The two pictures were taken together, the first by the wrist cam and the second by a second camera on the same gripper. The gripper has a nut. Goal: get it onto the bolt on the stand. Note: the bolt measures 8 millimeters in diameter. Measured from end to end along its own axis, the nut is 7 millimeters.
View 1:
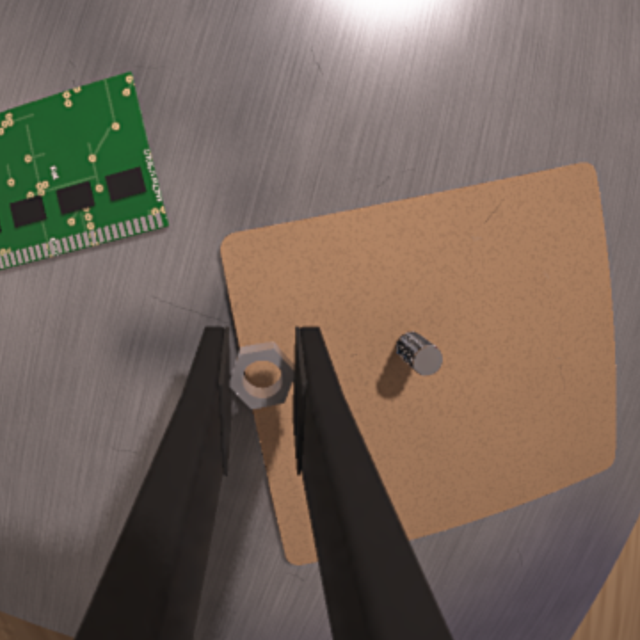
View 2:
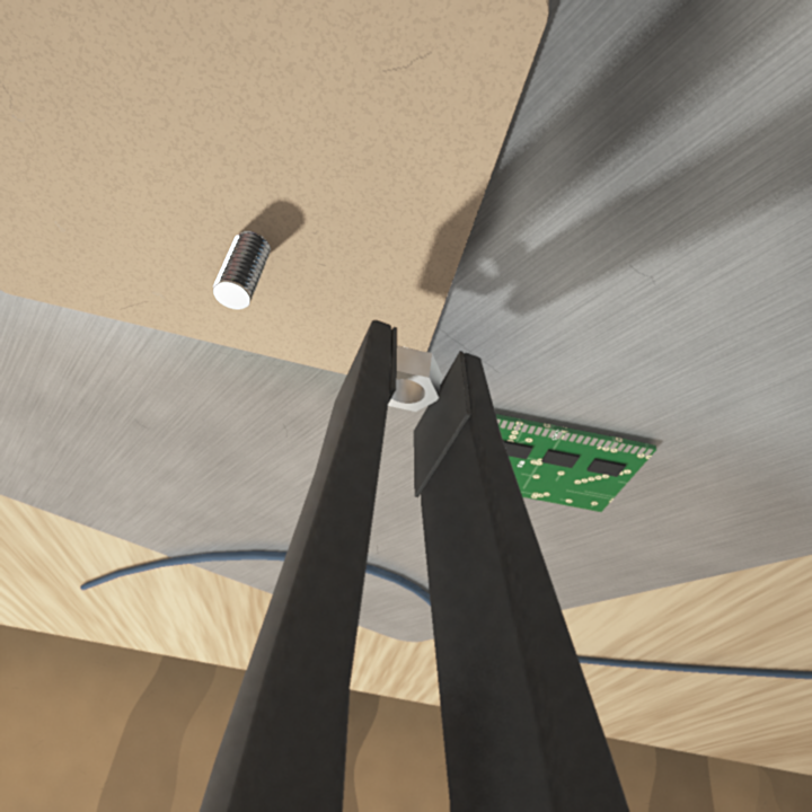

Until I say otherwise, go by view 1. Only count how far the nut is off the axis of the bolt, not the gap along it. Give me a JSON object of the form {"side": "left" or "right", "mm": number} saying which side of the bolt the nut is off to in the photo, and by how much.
{"side": "left", "mm": 39.5}

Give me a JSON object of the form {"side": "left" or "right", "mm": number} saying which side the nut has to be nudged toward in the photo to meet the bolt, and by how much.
{"side": "right", "mm": 39.5}

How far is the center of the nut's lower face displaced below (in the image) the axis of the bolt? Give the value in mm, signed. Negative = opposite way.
+0.3
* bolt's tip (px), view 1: (428, 361)
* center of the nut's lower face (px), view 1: (262, 370)
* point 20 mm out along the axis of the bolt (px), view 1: (458, 387)
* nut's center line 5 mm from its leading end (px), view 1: (262, 376)
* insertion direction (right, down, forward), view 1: [-0.03, 0.01, 1.00]
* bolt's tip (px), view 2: (231, 296)
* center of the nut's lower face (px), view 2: (408, 366)
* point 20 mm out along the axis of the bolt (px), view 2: (199, 372)
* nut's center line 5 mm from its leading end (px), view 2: (406, 384)
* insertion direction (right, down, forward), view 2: [0.14, -0.81, 0.58]
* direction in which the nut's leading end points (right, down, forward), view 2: [0.12, -0.81, 0.57]
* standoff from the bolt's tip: 1.2 mm
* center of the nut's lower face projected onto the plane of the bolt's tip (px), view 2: (409, 362)
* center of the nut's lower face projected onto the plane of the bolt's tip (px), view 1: (262, 368)

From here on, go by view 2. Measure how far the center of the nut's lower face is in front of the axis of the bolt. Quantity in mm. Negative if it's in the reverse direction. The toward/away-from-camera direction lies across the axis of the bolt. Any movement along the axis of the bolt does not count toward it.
-3.7

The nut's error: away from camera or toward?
Away from the camera.
